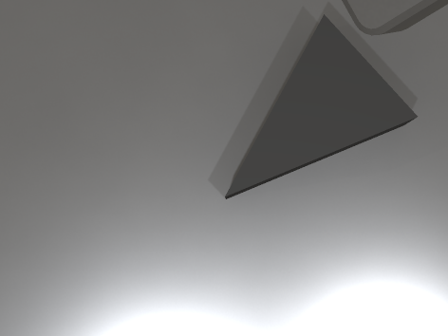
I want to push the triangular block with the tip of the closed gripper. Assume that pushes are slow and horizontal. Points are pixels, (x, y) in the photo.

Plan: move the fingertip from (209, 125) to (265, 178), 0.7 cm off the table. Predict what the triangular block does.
It slides, and turns counterclockwise by about 30° (seen from above).
